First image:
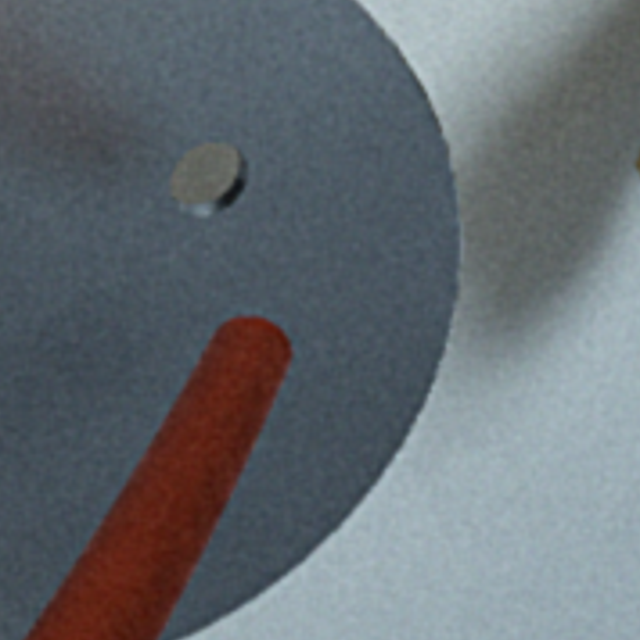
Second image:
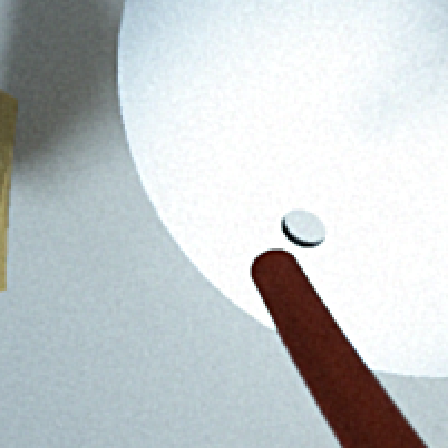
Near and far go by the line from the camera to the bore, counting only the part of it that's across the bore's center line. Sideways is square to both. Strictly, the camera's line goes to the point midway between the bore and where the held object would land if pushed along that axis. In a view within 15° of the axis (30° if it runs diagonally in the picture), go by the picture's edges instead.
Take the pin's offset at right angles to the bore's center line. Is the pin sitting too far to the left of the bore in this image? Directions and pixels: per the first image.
Yes
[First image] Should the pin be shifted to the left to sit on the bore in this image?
No
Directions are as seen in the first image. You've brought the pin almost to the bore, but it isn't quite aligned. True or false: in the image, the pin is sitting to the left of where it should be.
True
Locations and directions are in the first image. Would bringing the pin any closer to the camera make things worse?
No
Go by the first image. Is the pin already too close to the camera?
No
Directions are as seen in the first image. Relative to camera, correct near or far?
Near
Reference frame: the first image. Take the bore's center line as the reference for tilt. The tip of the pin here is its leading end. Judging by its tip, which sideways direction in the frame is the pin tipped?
Right
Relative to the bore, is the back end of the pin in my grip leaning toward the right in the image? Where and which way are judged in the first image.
No
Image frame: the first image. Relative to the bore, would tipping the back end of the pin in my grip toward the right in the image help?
Yes
